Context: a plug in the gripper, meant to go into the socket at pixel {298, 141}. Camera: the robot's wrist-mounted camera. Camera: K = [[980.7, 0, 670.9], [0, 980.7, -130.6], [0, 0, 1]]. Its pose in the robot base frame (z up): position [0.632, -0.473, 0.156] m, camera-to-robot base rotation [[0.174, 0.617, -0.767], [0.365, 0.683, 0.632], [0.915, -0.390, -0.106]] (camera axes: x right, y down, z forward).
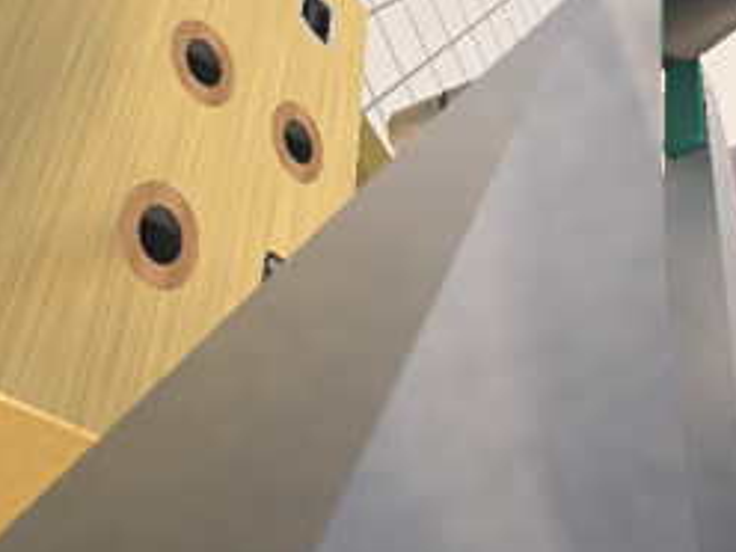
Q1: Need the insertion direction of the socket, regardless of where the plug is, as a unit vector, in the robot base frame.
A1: [0.00, 0.00, -1.00]
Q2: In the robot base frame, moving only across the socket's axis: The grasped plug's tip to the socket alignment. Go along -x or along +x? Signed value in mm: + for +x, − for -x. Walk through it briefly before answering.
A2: Move toward the bottom of the picture ≈ -4.5 mm, along [0.73, 0.68, 0.00]
Move to the far side ≈ 11.3 mm, along [-0.68, 0.73, 0.00]
x: -4.5 × 0.73 + 11.3 × -0.68 = -11.0 mm
=> -11.0
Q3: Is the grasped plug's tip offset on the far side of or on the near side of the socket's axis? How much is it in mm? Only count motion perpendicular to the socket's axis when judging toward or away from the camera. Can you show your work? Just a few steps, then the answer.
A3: Tip at (396, 136), socket at (298, 141)
Gap along the axis ≈ 20.3 mm
Pushed straight in, it lands at (266, 189)
Its miss has a component of 45.6 px to the near side
Scale that way ≈ 4.03 px/mm
Offset = 45.6 / 4.03 = 11.3 mm
=> Near side, 11.3 mm
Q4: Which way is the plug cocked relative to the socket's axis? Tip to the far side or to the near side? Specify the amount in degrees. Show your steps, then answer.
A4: If it were straight, the plug would be seen about 64° from end-on
It's seen about 60° from end-on
Its rear end leans 64 - 60 = 4° to the near side, so its tip points to the far side
=> Far side, 4°
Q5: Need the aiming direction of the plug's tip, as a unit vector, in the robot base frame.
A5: [-0.05, 0.06, -1.00]
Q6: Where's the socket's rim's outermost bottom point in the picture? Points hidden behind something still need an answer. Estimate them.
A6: (306, 164)
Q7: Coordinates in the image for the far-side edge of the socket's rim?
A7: (310, 137)
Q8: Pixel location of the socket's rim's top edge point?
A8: (290, 119)
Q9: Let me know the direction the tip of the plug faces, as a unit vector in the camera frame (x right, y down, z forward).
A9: [-0.90, 0.40, 0.18]
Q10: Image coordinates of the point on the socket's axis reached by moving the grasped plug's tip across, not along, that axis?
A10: (418, 92)
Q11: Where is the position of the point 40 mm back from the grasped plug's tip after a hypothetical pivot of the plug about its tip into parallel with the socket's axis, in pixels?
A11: (665, 26)
